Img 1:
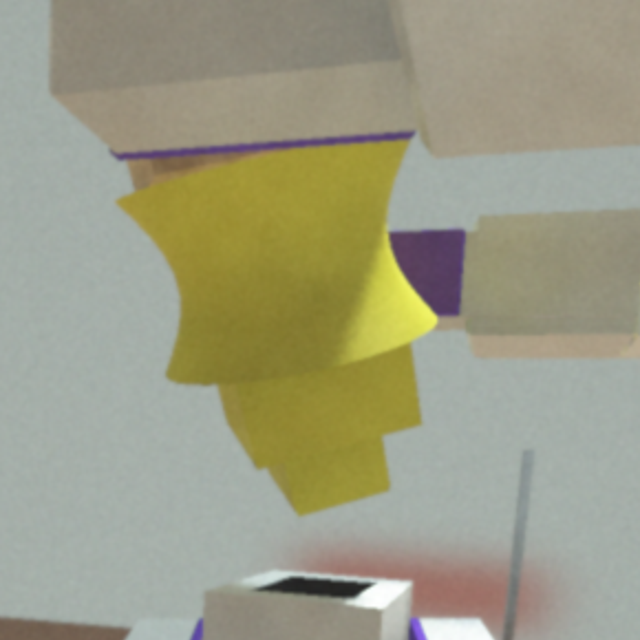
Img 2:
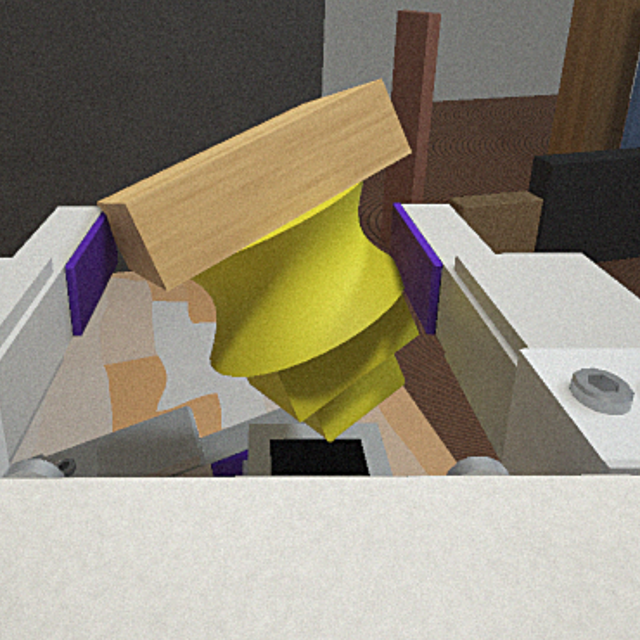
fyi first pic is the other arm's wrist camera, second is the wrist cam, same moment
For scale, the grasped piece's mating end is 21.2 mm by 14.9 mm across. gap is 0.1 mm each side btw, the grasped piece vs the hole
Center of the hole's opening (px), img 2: x=318, y=464
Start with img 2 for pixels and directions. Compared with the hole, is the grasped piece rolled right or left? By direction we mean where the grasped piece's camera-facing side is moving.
Right
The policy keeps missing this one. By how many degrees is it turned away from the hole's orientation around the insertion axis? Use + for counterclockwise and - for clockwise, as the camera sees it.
28°
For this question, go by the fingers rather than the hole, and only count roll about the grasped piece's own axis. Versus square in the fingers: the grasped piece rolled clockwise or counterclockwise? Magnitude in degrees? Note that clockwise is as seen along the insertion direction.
Counterclockwise, 26°
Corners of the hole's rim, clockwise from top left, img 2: x=269, y=438, x=360, y=438, x=374, y=493, x=271, y=493
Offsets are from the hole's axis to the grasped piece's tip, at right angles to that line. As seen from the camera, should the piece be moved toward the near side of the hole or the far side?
near
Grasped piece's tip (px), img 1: x=326, y=484
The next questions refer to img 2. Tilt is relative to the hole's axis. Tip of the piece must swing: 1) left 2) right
1
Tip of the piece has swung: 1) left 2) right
2
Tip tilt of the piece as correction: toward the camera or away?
As correction, the tip should be tilted 5° away from the camera.
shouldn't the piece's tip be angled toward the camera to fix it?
no
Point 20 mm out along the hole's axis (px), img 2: x=321, y=388
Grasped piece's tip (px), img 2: x=349, y=401
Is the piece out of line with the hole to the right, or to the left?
right
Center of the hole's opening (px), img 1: x=319, y=586
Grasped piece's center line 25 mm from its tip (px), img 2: x=303, y=299
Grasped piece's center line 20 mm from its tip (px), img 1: x=300, y=360
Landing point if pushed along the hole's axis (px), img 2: x=346, y=459
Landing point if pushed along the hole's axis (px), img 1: x=321, y=581
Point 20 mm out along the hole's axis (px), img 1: x=326, y=455
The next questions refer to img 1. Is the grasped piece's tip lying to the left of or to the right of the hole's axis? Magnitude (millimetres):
0 mm
